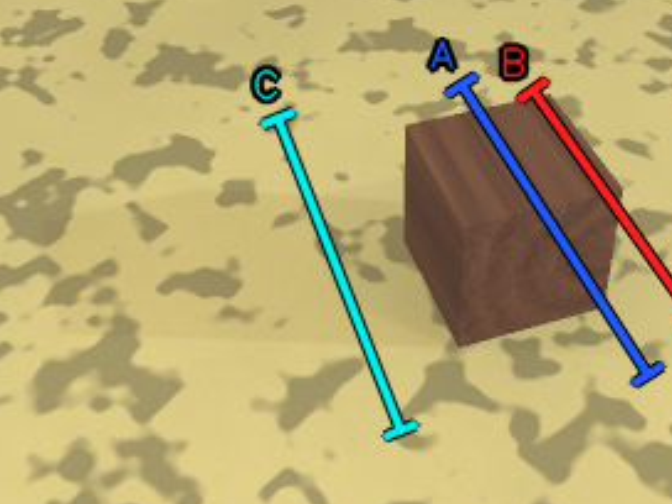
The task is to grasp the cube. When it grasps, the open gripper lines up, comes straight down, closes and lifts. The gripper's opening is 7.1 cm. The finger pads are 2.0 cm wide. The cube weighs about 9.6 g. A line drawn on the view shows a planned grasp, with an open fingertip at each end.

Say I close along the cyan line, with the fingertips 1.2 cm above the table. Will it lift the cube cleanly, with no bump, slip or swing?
No.
